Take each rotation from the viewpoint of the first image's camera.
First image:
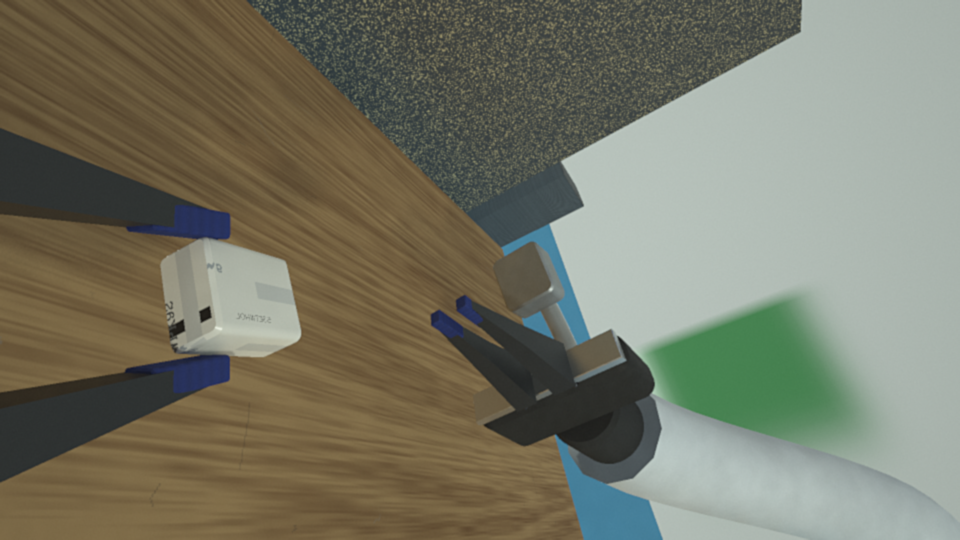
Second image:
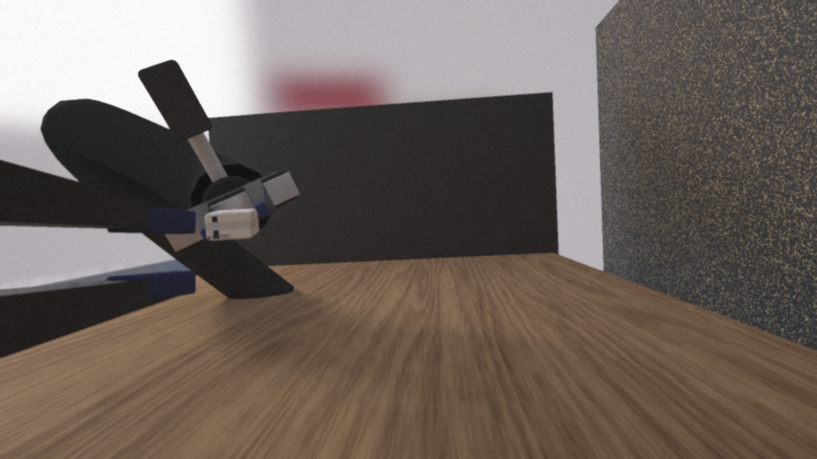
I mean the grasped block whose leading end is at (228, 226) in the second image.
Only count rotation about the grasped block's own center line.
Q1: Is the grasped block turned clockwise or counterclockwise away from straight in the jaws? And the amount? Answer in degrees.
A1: counterclockwise, 22.6 deg
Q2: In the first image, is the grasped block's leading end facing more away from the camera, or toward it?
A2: away
